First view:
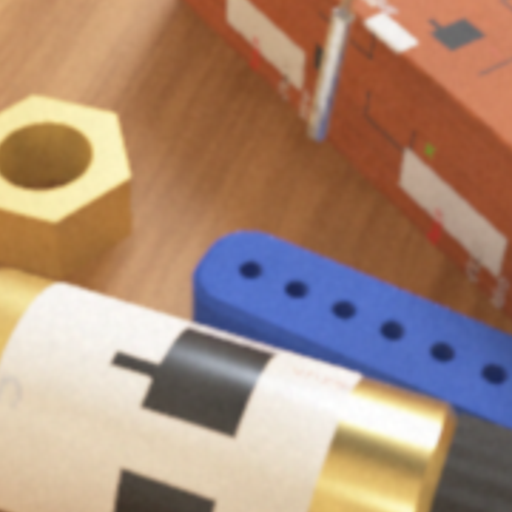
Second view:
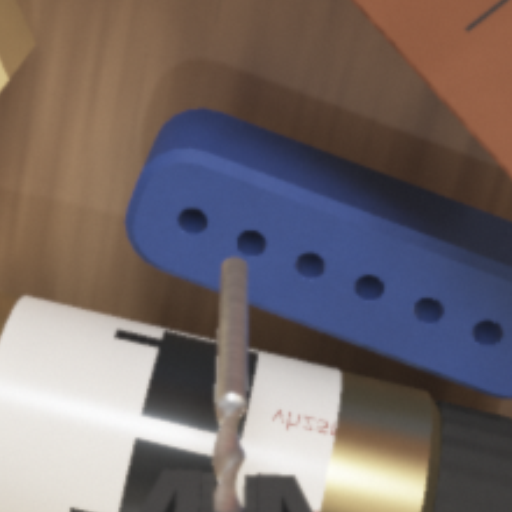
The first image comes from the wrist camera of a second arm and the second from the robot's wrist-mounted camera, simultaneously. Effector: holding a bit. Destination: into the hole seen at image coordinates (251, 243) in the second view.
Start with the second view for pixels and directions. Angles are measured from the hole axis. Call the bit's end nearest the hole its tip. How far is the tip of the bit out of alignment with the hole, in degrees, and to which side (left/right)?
6 degrees, left
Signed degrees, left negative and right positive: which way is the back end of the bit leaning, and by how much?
+6°
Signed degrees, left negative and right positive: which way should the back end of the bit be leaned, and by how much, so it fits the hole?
-6°
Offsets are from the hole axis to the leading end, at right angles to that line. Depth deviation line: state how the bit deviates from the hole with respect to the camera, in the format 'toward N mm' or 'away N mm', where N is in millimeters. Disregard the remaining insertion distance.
toward 11 mm
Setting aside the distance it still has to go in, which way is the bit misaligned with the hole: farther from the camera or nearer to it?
Nearer
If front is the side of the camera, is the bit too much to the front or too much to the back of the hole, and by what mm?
Too much to the front, 11 mm.
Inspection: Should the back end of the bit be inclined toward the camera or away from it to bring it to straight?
The back end should be inclined 4° toward the camera.
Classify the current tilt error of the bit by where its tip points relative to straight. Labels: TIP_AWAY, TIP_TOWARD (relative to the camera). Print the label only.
TIP_TOWARD
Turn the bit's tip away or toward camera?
away
